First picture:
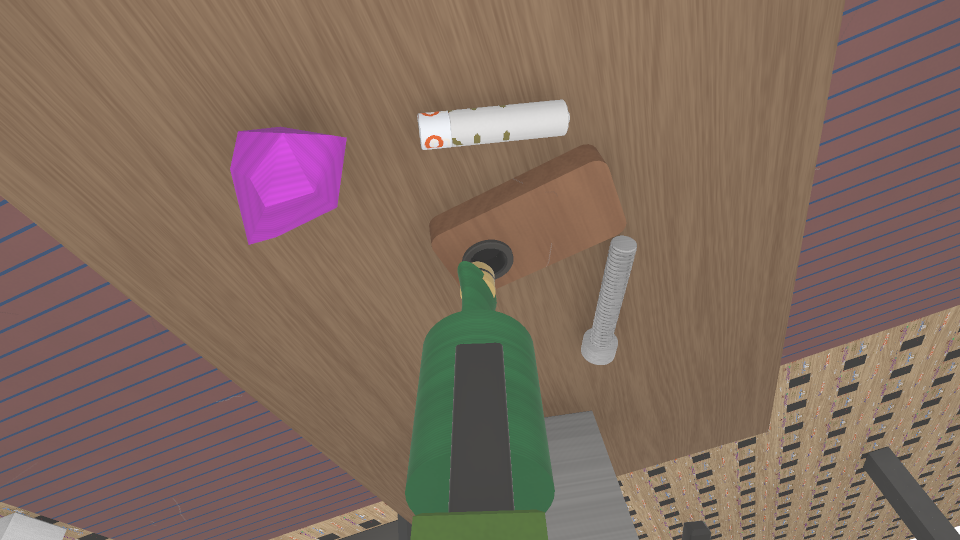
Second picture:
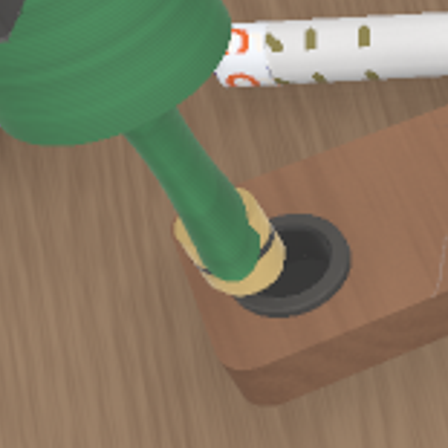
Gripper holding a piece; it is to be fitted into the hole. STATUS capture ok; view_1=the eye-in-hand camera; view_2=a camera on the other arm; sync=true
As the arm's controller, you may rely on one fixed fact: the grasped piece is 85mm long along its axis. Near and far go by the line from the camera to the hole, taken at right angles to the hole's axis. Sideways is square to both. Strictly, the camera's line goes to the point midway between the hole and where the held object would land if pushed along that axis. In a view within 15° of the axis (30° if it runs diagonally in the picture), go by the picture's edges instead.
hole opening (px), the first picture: [488, 263]
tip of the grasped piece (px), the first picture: [477, 273]
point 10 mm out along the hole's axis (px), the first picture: [493, 282]
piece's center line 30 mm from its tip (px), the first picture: [478, 328]
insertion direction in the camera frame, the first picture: [-0.15, -0.67, 0.73]
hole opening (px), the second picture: [286, 260]
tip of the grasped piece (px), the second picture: [251, 271]
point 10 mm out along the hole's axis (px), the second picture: [264, 221]
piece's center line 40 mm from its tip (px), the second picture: [115, 66]
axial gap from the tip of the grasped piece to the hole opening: 1.5 mm
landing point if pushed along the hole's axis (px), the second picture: [255, 277]
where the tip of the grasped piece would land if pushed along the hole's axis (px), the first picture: [476, 270]
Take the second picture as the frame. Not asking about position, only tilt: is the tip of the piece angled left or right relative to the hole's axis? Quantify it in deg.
right, 3°
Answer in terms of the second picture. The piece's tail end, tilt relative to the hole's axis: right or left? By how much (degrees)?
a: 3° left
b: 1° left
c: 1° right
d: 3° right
a
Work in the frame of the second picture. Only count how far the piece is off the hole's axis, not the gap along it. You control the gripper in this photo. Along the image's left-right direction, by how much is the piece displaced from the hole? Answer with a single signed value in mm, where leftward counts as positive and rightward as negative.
+5.1 mm
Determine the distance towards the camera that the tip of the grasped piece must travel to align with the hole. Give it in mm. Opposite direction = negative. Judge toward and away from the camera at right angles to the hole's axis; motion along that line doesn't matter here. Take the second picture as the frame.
-0.3
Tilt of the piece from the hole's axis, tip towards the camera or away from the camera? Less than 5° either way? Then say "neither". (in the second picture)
towards
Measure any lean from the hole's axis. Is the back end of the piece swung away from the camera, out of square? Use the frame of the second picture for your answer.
Yes
